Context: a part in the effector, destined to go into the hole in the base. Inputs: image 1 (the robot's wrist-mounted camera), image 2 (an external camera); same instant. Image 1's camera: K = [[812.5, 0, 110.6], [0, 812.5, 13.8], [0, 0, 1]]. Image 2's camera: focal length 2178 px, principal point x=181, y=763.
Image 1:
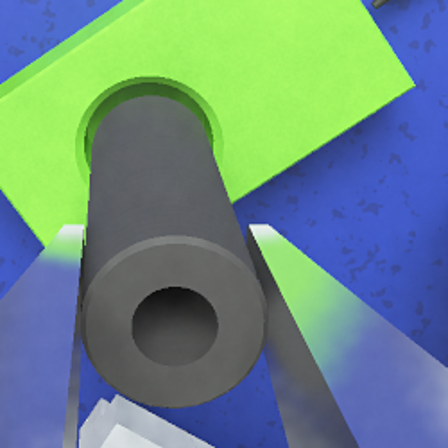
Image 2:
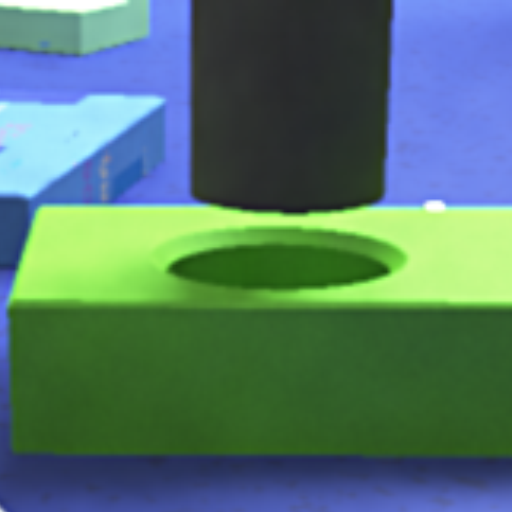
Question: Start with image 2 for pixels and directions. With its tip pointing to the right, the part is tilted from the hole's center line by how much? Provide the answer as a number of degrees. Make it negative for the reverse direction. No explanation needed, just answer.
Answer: 0

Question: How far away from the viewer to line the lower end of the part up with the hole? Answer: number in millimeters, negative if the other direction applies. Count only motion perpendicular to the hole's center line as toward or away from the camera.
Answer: -2
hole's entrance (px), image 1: x=149, y=148
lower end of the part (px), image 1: x=150, y=152
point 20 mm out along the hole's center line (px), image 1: x=153, y=182
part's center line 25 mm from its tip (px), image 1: x=157, y=199
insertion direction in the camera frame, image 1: [0.00, -0.18, 0.98]
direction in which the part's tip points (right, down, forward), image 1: [0.00, -0.18, 0.98]
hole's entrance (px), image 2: x=278, y=256
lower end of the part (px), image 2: x=287, y=192
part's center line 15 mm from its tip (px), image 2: x=290, y=72
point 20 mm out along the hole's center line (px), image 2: x=282, y=98
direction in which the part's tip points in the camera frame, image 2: [0.00, 0.89, 0.46]
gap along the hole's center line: 8 mm
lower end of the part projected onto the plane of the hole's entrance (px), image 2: x=285, y=253
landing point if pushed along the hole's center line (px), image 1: x=148, y=140

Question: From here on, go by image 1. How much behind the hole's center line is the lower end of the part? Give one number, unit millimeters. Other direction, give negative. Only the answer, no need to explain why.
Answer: -2
